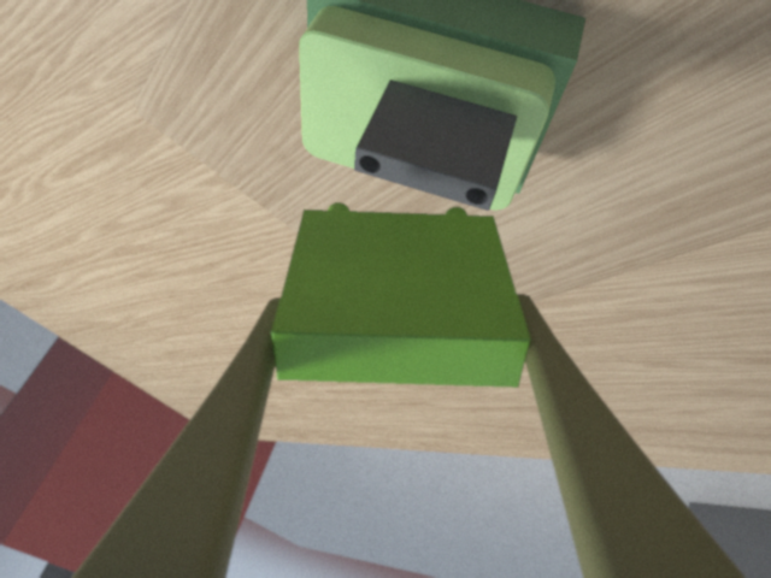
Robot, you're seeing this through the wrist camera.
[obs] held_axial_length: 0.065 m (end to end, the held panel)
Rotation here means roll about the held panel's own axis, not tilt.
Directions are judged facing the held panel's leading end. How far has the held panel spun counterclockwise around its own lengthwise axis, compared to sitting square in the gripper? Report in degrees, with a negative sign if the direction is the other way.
+3
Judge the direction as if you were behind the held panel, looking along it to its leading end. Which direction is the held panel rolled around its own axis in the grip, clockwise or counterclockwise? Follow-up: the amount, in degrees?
clockwise, 3°
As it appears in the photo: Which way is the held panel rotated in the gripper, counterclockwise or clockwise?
clockwise
